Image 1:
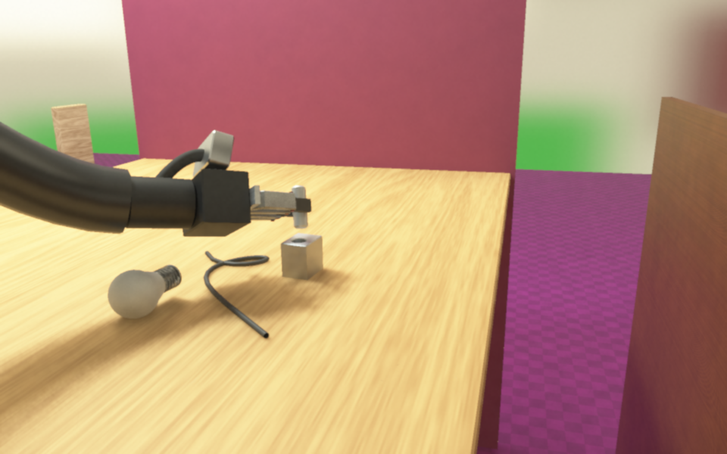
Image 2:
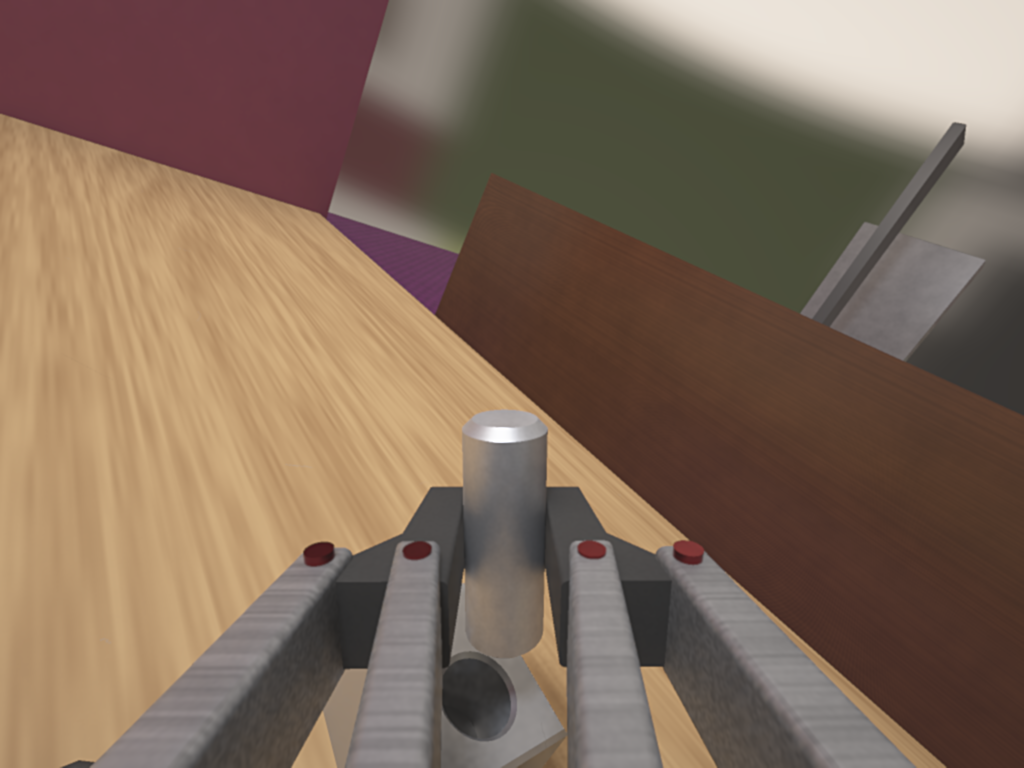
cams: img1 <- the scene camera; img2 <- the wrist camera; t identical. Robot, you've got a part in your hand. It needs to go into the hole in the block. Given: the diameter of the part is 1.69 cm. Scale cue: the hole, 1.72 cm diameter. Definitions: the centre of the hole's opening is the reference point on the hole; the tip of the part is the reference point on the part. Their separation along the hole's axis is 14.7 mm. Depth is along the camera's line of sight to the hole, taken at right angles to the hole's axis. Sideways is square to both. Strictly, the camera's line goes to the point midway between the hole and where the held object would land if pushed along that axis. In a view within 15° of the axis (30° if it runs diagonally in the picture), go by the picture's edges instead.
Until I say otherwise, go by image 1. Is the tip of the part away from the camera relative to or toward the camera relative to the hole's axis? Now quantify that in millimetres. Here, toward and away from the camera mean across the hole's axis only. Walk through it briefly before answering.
Image 1: leading end at x=301, y=227, hole at x=298, y=240
Image 2: leading end at x=504, y=635, hole at x=478, y=692
Let g be the gap along the axis, d the offset away from image 1's camera, and s the offset to the right in image 1
s ≈ 3.1 mm
In image 1 it looks 14.5 mm out along the axis: 0.95 g + 0.3 d = 14.5
In image 2 it looks -1.8 mm across the axis (right is positive): -1.0 d - 0.01 s = -1.8
Solving: g = 14.7 mm, d = 1.8 mm
Answer: 1.8 mm away
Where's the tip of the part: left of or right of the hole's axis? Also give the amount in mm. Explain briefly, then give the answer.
Leading end at x=301, y=227, hole at x=298, y=240
Gap along the axis ≈ 14.7 mm
Pushed straight in, it lands at x=301, y=239
Its miss has a component of 2.7 px right
Scale that way ≈ 0.86 px/mm
Offset = 2.7 / 0.86 = 3.1 mm
Answer: 3.1 mm right
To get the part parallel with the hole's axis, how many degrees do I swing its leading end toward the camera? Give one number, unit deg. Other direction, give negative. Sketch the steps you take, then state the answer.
If it were straight, the part would be seen about 74° from end-on
It's seen about 100° from end-on
Its back end leans 100 - 74 = 26° away from the camera, so its leading end points toward the camera
Answer: -26
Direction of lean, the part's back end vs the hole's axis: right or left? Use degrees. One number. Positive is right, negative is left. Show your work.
Leading end at x=301, y=227
30 mm back along its center line: x=299, y=202
If it were straight, that would be at x=300, y=203
The difference has a component of 0.7 px left
At about 0.87 px/mm, that's 0.7 / 0.87 = 0.8 mm
Its back end leans asin(0.8 / 30) = 2° that way, so its leading end points right
Answer: -2
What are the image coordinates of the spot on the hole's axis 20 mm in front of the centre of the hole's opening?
x=298, y=224
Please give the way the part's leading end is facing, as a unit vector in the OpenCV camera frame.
[0.08, 0.98, -0.16]
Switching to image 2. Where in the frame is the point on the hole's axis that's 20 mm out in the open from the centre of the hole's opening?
x=515, y=633
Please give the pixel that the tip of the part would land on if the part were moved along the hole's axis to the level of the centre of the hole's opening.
x=478, y=677
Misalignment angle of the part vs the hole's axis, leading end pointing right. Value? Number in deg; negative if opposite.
26
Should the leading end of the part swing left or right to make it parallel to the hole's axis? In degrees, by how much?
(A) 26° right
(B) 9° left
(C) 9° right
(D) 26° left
D
